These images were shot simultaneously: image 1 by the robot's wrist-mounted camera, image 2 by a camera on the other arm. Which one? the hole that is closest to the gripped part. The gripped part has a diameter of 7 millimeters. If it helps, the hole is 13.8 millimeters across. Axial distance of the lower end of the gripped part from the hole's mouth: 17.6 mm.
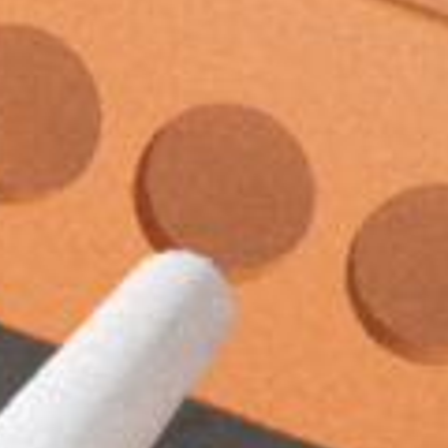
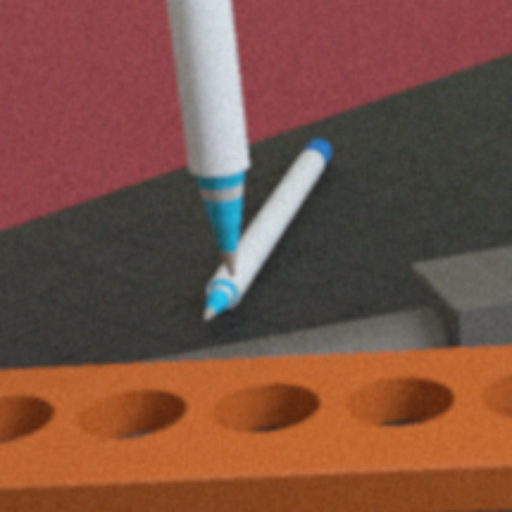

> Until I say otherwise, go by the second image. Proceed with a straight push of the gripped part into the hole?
Yes. It's lined up and straight, so slide it straight in.
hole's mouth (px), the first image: [223, 195]
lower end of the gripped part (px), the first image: [212, 263]
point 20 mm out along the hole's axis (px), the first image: [178, 245]
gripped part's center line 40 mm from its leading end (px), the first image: [93, 412]
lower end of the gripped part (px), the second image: [232, 276]
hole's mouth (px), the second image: [265, 407]
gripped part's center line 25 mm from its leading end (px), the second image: [207, 75]
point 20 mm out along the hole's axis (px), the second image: [248, 259]
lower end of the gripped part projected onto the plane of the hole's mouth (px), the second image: [248, 404]
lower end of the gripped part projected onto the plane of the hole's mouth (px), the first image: [248, 217]
